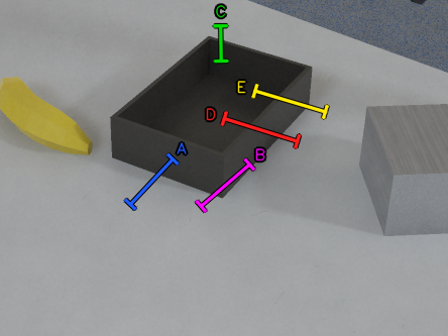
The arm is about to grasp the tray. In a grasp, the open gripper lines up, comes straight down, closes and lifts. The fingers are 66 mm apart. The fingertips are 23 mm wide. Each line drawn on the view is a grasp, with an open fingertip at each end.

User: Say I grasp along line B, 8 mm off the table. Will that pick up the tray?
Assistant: No
